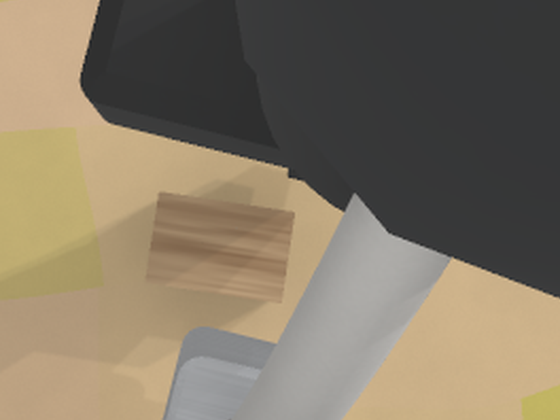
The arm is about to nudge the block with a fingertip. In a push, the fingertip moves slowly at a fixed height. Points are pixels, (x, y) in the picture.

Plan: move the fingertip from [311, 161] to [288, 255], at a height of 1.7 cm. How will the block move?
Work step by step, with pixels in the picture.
In the picture, it goes mostly down.
The center of mass is at [219, 247].
The push's line passes right of the center of mass.
Pushing down, right of the center of mass, turns it clockwise.
Answer: It slides, and turns clockwise by about 35° (seen from above).
